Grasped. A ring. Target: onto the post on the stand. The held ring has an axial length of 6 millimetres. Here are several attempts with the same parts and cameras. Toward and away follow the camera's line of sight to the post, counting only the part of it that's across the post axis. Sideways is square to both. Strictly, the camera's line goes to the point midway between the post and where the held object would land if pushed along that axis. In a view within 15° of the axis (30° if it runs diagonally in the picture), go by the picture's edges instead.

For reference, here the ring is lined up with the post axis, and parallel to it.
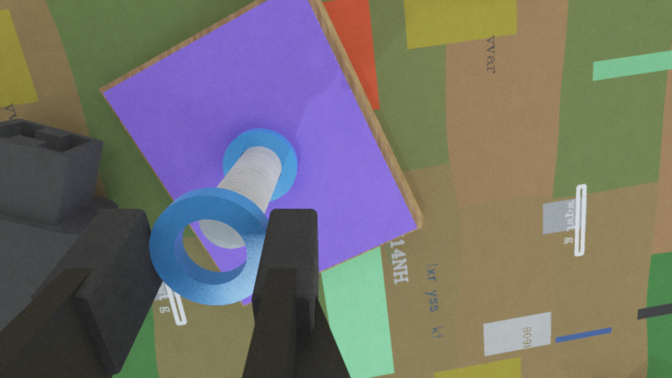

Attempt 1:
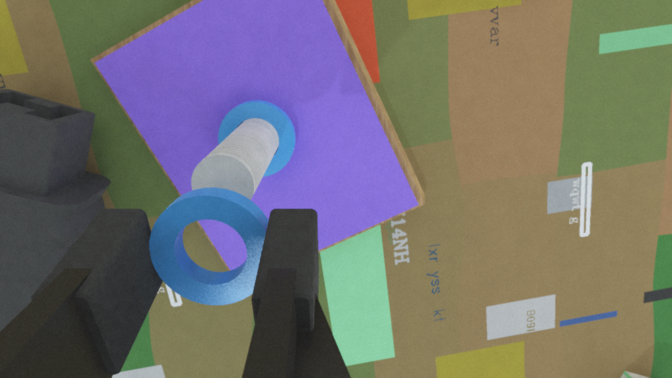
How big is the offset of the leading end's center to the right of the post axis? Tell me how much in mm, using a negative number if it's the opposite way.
0
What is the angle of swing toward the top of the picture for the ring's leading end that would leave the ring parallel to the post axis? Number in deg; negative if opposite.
0
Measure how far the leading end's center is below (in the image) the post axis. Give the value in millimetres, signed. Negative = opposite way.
10
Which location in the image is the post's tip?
[222, 185]
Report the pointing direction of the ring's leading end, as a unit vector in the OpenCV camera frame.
[0.00, -0.33, 0.94]
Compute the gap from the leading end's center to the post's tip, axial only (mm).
10

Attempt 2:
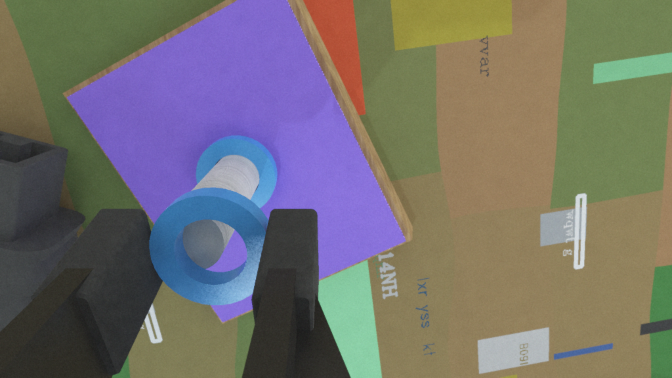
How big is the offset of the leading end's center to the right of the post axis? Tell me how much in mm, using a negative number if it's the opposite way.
5
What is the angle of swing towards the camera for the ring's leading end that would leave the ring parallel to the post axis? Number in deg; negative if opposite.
0
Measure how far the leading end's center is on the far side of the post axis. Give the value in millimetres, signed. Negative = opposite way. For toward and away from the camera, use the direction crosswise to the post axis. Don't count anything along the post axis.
-3
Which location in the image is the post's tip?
[190, 241]
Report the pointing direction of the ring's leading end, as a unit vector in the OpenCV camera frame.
[0.00, -0.33, 0.94]
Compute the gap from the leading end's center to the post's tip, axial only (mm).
0

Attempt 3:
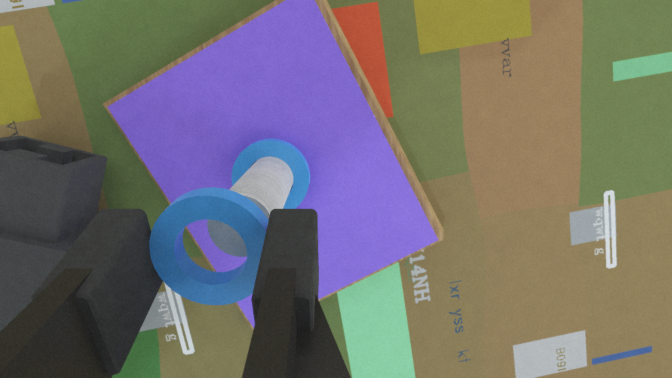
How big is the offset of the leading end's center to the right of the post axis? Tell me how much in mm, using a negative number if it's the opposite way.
-5
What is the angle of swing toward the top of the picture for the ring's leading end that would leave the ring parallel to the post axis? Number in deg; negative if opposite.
-5
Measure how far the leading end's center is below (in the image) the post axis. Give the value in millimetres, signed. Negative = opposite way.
3
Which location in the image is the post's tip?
[240, 226]
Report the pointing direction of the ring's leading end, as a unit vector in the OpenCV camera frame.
[0.00, -0.33, 0.94]
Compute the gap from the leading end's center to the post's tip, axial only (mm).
3

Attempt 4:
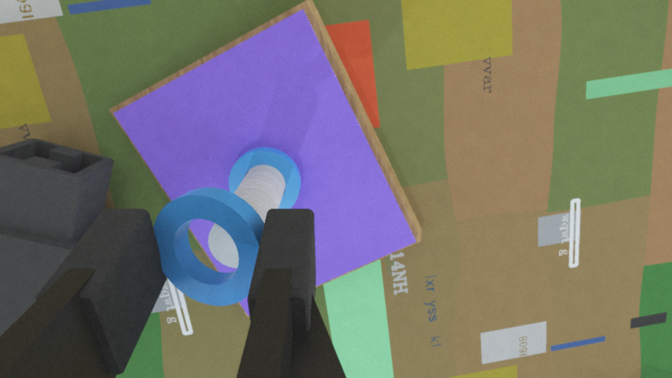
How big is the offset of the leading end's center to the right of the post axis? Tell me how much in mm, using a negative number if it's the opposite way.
-4
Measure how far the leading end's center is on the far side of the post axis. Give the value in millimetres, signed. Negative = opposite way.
-7
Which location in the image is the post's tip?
[236, 242]
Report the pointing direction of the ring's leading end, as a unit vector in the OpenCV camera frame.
[0.26, -0.32, 0.91]
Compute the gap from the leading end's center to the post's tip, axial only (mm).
15

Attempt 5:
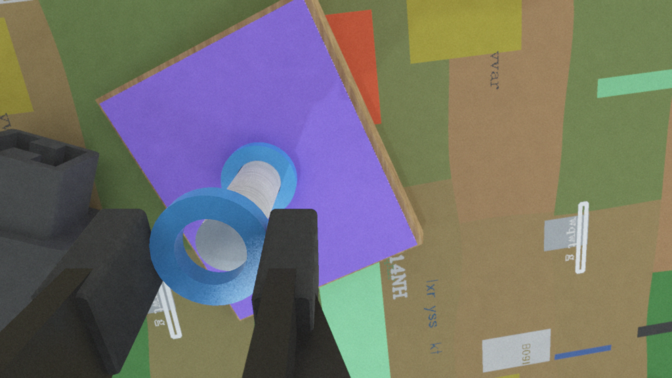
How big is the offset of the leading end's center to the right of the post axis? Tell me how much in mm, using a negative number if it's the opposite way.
-2
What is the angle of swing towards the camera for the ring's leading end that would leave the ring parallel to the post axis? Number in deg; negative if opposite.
0
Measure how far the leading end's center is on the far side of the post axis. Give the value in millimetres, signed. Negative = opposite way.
-3
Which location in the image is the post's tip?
[226, 243]
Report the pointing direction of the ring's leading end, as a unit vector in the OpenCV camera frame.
[0.01, -0.33, 0.95]
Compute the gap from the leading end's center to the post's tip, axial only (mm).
7

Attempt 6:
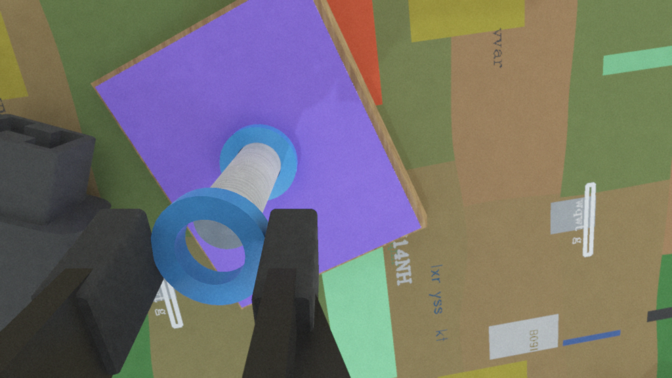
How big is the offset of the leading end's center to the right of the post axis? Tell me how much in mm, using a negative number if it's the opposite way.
1
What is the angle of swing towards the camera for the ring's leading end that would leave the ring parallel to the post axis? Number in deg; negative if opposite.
-4
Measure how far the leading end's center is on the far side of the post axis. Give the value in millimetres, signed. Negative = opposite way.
2
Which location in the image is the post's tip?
[224, 220]
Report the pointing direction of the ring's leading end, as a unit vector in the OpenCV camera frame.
[0.10, -0.34, 0.93]
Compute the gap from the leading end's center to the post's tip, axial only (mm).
6

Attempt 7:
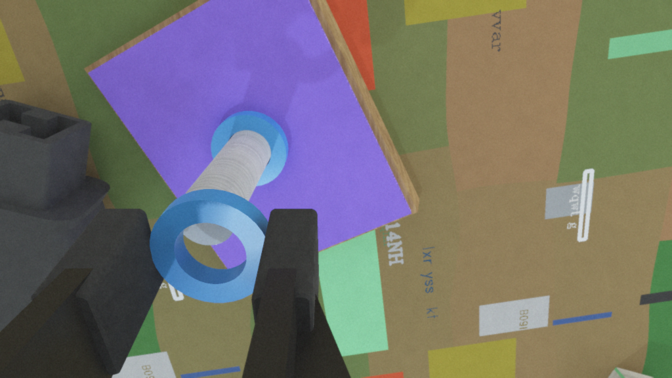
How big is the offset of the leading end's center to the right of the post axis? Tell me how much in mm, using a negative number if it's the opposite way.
5
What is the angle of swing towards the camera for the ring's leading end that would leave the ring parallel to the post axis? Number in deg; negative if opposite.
0
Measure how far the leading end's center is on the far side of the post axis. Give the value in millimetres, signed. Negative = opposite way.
-3
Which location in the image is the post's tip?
[204, 219]
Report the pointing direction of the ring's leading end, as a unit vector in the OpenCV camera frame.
[0.04, -0.43, 0.90]
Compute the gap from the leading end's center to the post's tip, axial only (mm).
10
